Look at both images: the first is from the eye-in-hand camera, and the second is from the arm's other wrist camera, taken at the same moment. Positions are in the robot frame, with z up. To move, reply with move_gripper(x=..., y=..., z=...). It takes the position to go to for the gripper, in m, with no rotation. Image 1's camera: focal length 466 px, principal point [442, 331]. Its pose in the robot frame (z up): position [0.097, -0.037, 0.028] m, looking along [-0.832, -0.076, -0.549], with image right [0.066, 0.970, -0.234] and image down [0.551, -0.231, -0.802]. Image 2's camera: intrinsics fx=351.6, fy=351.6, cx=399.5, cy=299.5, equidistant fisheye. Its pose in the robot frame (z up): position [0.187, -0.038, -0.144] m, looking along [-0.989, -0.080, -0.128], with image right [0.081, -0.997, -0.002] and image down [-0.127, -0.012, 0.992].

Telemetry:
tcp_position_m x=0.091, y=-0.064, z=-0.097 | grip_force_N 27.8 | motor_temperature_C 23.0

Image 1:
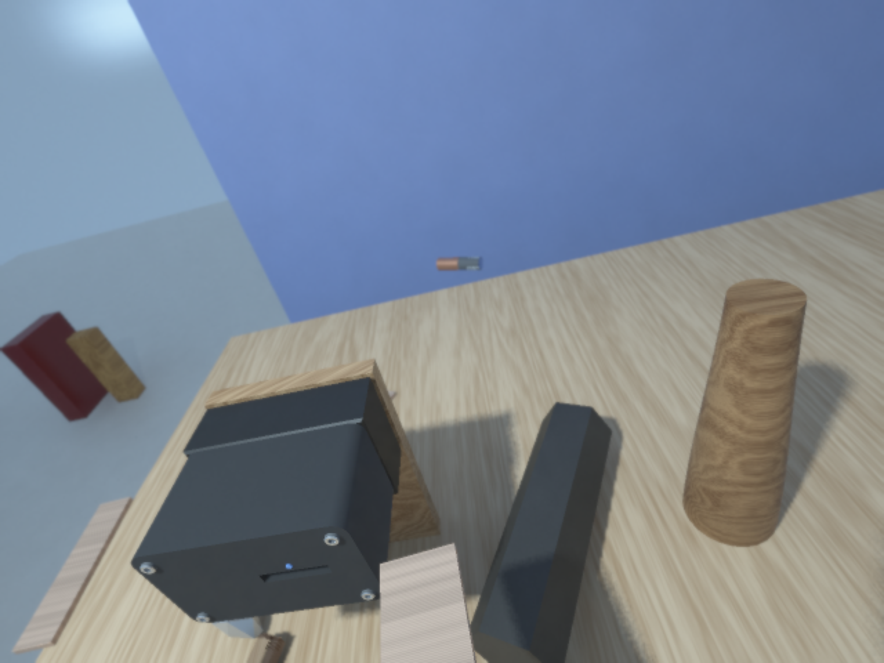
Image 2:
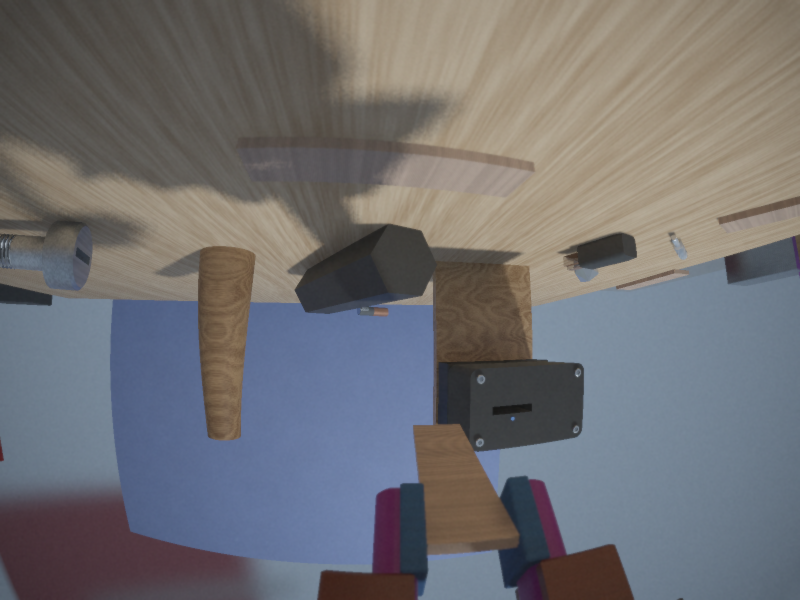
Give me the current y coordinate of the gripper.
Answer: -0.064

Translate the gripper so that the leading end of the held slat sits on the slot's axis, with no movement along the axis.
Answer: move_gripper(x=0.089, y=-0.107, z=-0.103)
